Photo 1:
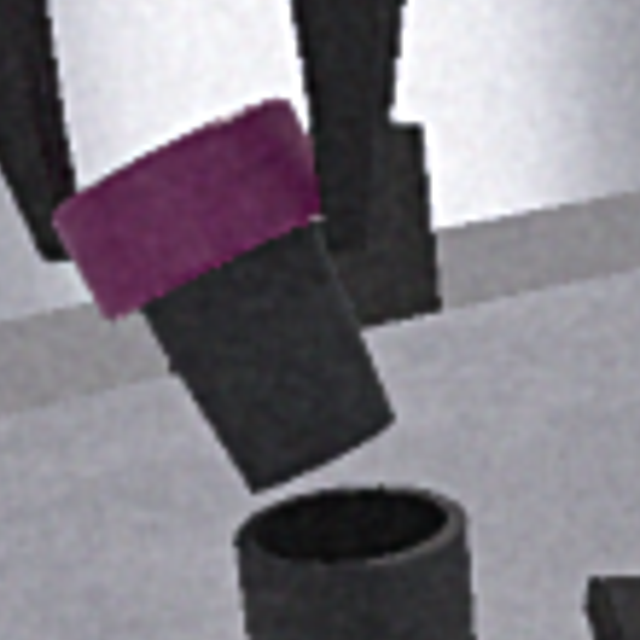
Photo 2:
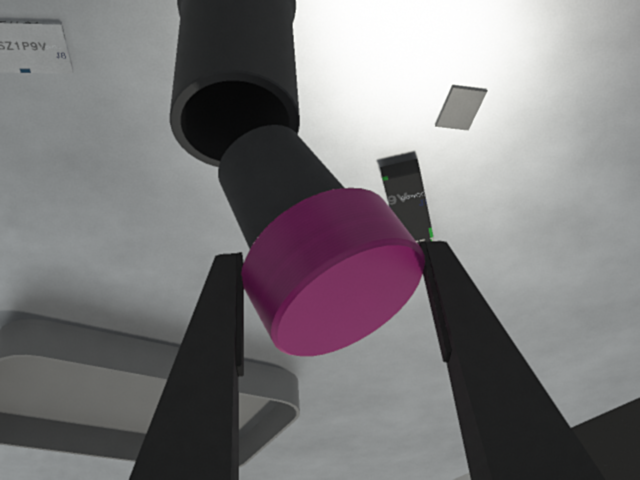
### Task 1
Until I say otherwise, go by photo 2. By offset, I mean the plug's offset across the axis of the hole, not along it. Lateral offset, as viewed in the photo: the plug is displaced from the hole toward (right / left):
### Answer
Right
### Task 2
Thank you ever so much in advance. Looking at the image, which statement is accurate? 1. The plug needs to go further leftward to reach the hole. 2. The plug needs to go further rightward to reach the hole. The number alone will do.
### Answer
1
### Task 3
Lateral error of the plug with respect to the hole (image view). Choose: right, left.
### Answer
Right
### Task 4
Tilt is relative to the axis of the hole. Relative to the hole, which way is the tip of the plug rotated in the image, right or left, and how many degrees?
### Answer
Left, 23 degrees
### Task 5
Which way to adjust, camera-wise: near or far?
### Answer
Near.
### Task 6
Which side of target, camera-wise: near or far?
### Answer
Far.
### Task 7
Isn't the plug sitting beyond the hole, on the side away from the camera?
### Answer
Yes
